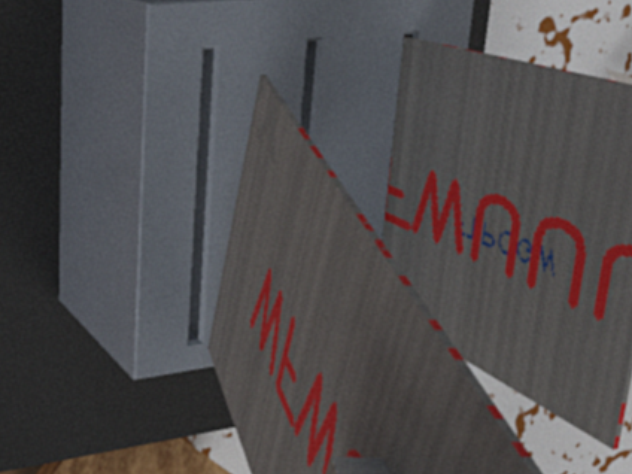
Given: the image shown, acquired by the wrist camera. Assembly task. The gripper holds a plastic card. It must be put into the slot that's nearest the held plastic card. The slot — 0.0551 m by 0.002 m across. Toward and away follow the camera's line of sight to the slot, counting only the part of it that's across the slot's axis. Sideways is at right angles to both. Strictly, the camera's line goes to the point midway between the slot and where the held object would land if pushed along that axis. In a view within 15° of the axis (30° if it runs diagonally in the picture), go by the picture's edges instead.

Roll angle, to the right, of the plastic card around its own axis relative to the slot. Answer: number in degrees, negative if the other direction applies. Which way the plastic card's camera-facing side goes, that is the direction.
1

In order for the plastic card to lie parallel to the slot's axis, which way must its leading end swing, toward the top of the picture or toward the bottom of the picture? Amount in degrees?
down, 19 degrees

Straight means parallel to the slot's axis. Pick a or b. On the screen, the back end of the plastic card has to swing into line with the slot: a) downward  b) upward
b

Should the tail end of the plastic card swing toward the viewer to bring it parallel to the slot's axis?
no

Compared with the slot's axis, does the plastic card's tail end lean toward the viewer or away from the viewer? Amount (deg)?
toward, 7 degrees

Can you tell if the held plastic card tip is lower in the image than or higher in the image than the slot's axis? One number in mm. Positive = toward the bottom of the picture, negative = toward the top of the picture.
0

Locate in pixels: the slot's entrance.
[203, 201]

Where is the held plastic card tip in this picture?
[234, 220]

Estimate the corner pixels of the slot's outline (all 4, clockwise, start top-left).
[205, 51], [216, 50], [200, 338], [190, 340]

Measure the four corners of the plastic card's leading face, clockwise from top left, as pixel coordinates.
[258, 81], [264, 82], [213, 341], [208, 341]

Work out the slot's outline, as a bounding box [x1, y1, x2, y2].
[190, 50, 216, 340]

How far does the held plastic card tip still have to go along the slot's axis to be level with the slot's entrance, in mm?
10 mm

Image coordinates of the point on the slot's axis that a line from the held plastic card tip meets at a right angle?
[233, 219]

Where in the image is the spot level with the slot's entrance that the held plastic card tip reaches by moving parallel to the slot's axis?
[203, 202]

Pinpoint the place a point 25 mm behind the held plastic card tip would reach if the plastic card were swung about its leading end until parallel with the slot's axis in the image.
[327, 276]

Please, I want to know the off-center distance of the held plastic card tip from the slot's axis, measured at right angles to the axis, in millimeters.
0 mm

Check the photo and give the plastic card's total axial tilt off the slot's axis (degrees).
20 degrees
